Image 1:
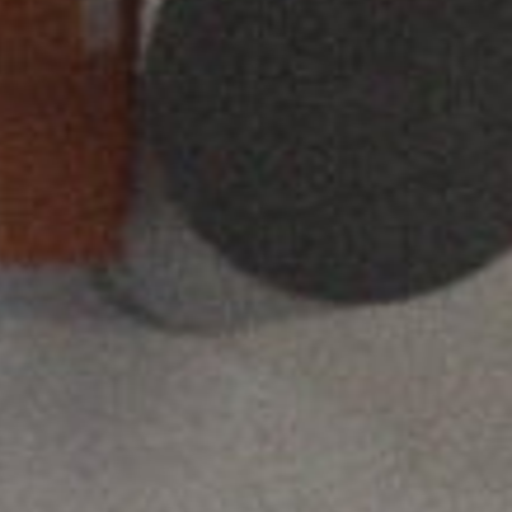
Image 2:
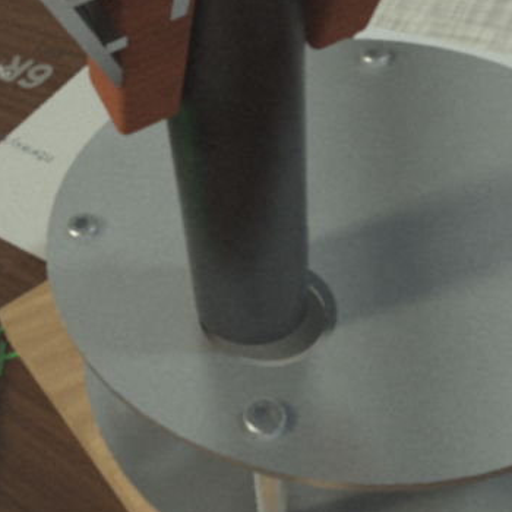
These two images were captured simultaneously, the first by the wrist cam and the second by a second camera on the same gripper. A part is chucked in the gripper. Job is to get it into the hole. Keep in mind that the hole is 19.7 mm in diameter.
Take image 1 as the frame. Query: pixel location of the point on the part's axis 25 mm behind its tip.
(234, 210)

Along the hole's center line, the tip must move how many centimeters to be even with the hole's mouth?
0.18 cm

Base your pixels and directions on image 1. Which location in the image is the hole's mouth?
(192, 216)

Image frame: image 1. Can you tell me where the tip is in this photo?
(212, 232)

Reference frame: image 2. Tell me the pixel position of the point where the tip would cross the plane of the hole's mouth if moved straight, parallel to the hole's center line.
(251, 305)

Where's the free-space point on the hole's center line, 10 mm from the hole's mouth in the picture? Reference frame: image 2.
(263, 271)

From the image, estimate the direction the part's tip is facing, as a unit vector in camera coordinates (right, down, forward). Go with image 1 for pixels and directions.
[0.11, -0.05, 0.99]

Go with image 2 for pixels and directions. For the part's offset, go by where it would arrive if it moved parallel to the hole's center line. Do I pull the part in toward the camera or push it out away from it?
Pull it in toward the camera, 0.8 mm.

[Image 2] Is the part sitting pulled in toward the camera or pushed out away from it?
Pushed out away from the camera, 0.8 mm.

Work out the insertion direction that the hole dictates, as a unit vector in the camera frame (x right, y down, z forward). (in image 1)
[0.11, -0.05, 0.99]

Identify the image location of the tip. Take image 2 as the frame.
(251, 299)

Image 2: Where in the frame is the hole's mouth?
(266, 309)

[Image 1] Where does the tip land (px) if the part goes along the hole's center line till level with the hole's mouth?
(210, 234)

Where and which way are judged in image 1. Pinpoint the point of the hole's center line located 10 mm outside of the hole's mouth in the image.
(199, 207)

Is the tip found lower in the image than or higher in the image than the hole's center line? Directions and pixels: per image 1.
lower

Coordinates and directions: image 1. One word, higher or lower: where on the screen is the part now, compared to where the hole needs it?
lower
